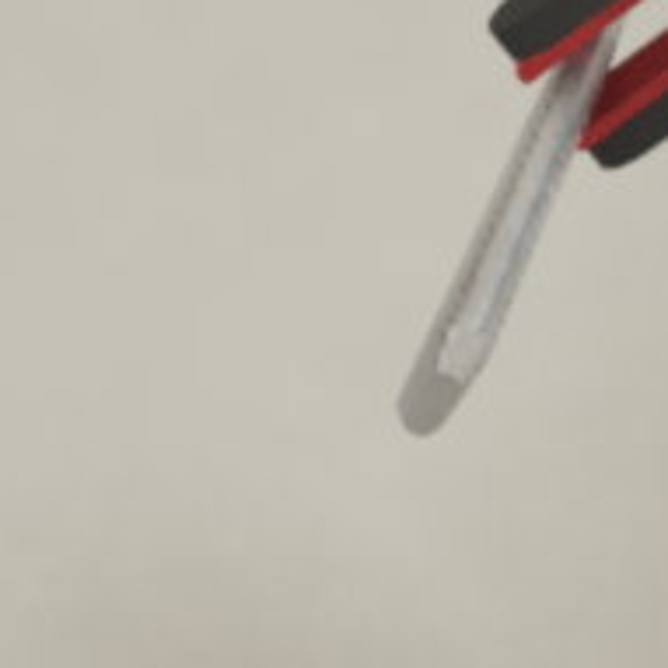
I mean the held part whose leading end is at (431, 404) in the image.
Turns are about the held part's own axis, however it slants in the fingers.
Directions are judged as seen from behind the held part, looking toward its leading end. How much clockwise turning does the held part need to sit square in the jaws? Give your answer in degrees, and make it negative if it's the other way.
-24
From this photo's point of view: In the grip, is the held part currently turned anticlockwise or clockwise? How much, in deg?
24° anticlockwise
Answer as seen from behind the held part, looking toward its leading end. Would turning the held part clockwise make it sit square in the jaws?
No
